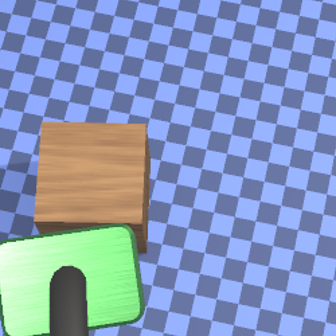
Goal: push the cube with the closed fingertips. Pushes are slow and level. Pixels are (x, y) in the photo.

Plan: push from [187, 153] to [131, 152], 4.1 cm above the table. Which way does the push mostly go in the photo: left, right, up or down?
left

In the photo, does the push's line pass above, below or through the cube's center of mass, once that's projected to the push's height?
Above it

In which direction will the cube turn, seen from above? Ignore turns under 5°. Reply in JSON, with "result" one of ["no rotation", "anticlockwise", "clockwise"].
{"result": "anticlockwise"}
